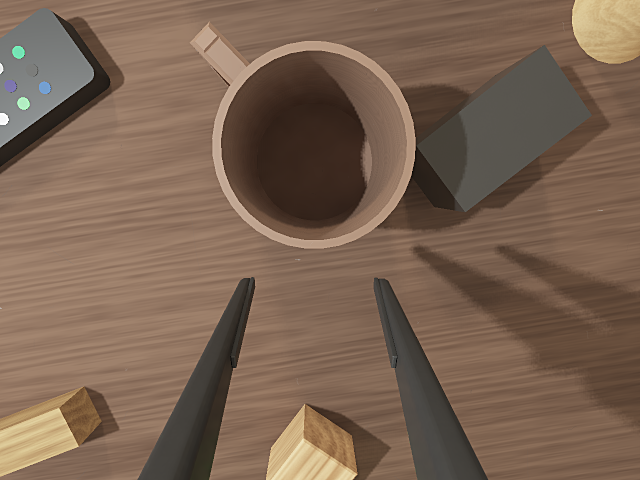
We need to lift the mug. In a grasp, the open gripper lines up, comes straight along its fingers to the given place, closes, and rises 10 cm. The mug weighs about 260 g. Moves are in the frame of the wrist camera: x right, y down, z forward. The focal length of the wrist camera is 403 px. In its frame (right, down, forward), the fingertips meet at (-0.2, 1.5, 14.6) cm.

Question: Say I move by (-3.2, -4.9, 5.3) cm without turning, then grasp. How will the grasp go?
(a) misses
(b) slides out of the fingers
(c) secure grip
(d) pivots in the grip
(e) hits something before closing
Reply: c

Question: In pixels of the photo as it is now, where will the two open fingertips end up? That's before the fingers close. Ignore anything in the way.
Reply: (206, 171) and (293, 172)

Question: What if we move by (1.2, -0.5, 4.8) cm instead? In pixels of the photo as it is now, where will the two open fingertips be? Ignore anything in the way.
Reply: (296, 261) and (385, 261)

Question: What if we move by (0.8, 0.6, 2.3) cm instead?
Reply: (283, 290) and (386, 290)

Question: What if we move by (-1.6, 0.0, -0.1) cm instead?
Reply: (211, 282) and (330, 282)

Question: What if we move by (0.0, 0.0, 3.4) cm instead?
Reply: (267, 274) and (363, 274)
